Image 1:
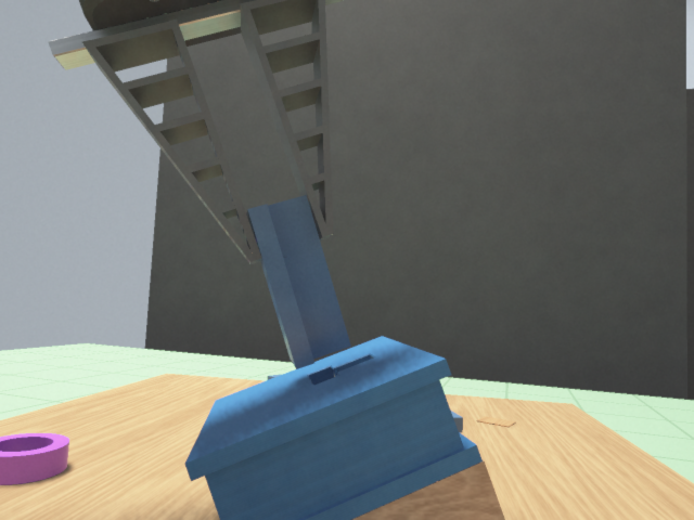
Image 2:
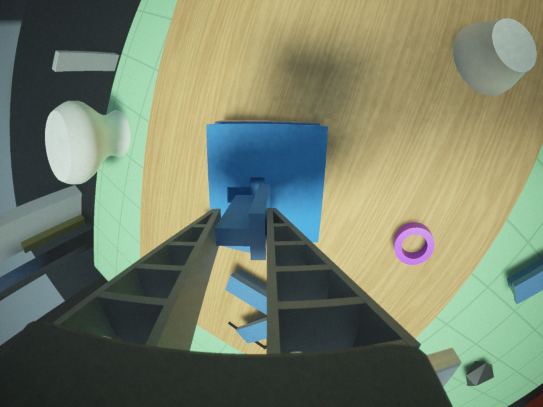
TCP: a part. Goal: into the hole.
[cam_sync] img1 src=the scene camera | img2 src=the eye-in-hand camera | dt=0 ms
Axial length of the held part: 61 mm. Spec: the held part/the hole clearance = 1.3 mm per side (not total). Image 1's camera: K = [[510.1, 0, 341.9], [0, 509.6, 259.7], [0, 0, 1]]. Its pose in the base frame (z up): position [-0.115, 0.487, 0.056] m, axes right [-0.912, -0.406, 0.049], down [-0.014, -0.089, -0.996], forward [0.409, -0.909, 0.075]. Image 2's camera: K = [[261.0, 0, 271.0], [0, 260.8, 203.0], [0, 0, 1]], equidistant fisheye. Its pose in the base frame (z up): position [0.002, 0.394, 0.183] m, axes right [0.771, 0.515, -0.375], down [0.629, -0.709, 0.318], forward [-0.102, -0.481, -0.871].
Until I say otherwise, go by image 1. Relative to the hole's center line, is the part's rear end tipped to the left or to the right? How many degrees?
right, 2.9 degrees

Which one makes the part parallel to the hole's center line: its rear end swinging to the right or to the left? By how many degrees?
left, 2.9 degrees

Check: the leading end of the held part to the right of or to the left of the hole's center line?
left

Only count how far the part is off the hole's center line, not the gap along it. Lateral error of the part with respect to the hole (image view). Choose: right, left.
Left

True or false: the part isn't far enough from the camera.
False

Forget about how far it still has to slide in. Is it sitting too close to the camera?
No

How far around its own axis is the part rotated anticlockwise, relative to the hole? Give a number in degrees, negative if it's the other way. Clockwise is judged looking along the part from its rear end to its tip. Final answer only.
+2.0

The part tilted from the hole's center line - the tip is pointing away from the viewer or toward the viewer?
away
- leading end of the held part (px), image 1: [321, 353]
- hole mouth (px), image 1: [341, 367]
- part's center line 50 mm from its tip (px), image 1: [284, 232]
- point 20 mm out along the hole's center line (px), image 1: [324, 319]
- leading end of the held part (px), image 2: [253, 201]
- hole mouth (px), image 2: [245, 195]
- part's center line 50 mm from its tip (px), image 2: [243, 228]
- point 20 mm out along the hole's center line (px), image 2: [243, 205]
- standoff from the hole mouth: 8 mm
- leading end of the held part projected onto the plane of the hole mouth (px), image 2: [253, 197]
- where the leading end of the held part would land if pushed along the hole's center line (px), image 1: [327, 372]

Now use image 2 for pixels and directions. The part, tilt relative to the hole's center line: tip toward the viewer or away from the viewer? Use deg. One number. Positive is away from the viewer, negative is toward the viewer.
+3.8

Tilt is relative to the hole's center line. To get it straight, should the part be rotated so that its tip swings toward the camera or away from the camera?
Toward the camera
